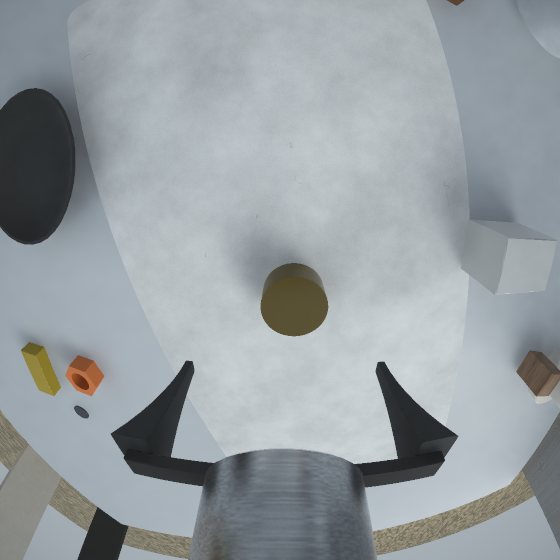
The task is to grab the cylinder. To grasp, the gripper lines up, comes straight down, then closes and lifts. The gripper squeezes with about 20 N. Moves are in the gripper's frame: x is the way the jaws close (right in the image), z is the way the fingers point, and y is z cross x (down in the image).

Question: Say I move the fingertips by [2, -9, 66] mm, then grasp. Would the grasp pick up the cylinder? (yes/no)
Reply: yes

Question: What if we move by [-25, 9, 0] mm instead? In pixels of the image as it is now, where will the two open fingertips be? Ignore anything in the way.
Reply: [159, 373] and [334, 379]

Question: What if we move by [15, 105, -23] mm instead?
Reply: [232, 483] and [371, 480]

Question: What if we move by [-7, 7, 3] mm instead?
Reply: [187, 370] and [362, 372]
